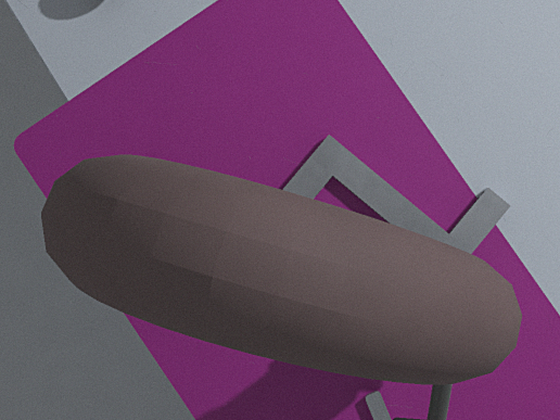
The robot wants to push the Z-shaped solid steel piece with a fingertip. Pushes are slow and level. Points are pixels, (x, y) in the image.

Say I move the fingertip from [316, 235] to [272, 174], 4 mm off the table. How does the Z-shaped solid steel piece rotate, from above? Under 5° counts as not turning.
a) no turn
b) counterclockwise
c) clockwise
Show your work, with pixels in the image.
In the image, it goes mostly up.
The center of mass is at [390, 205].
The push's line passes left of the center of mass.
Pushing up, left of the center of mass, turns it clockwise.
Answer: c
